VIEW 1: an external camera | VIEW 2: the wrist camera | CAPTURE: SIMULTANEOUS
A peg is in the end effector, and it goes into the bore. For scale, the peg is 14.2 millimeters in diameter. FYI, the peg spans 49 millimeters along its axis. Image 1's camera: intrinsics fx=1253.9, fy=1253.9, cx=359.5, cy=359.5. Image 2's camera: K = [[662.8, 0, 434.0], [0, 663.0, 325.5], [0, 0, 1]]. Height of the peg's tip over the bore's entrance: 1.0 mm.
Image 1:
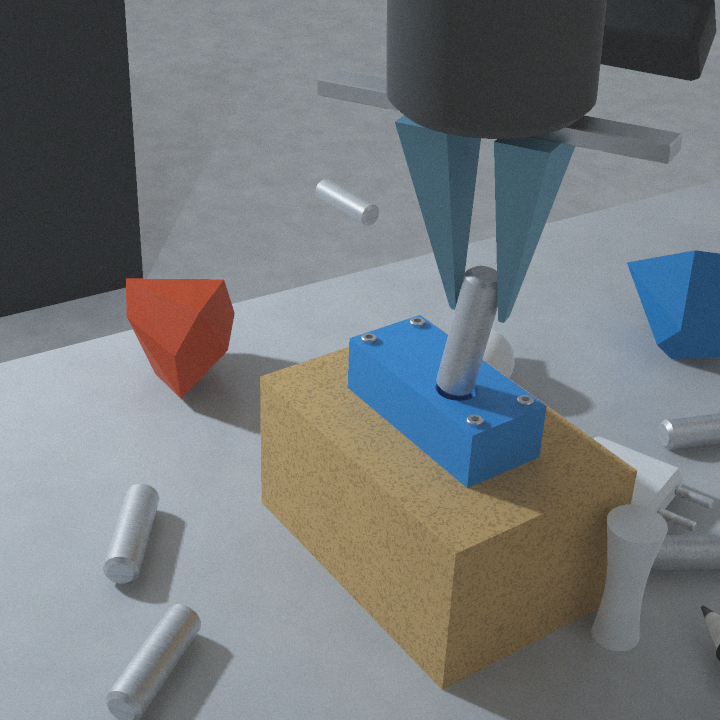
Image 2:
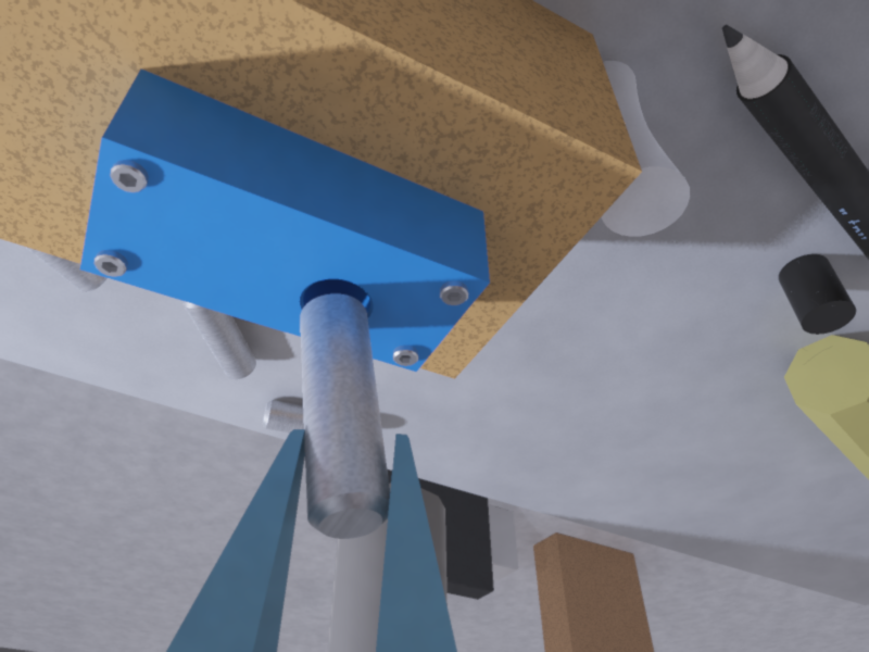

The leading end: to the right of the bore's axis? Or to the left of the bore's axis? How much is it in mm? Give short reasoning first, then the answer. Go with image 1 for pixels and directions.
Leading end at [454, 387], bore at [456, 388]
Gap along the axis ≈ 1.0 mm
Pushed straight in, it lands at [453, 389]
Its miss has a component of 3.0 px to the left
Scale that way ≈ 2.73 px/mm
Offset = 3.0 / 2.73 = 1.1 mm
So: 1.1 mm left
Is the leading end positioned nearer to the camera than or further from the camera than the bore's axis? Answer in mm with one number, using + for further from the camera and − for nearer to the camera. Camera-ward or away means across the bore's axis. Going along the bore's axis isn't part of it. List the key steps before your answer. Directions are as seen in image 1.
Image 1: leading end at [454, 387], bore at [456, 388]
Image 2: leading end at [333, 311], bore at [336, 304]
Let g be the gap along the axis, d the offset away from image 1's camera, and s the offset to the right in image 1
s ≈ -1.1 mm
In image 1 it looks 0.3 mm out along the axis: 0.83 g + 0.55 d = 0.3
In image 2 it looks 1.6 mm out along the axis: 0.74 g - 0.57 d - 0.36 s = 1.6
Solving: g = 0.9 mm, d = -0.9 mm
So: -0.9
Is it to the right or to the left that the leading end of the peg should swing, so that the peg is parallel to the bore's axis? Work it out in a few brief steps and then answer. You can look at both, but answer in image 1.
Leading end at [454, 387]
30 mm back along its center line: [473, 320]
If it were straight, that would be at [460, 316]
The difference has a component of 12.9 px to the right
At about 2.84 px/mm, that's 12.9 / 2.84 = 4.5 mm
Its tail end leans asin(4.5 / 30) = 9° that way, so its leading end points to the left
So: right
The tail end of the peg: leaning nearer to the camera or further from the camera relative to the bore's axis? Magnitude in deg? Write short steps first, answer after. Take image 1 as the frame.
Leading end at [454, 387]
30 mm back along its center line: [473, 320]
If it were straight, that would be at [460, 316]
The difference has a component of 1.4 px nearer to the camera
At about 1.43 px/mm, that's 1.4 / 1.43 = 1.0 mm
Its tail end leans asin(1.0 / 30) = 2° that way, so its leading end points further from the camera
So: 2° nearer
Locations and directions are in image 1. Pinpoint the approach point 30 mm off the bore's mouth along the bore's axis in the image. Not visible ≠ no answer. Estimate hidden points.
[463, 318]
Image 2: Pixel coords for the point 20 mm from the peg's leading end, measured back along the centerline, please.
[339, 384]
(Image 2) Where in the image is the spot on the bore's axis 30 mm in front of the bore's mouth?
[322, 423]
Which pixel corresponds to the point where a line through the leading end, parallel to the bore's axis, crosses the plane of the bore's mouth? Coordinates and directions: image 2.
[333, 308]
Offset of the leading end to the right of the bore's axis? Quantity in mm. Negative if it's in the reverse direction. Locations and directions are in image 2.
-0.5
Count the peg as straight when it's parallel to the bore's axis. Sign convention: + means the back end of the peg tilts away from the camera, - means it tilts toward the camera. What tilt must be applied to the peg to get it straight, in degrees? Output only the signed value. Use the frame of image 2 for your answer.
+3
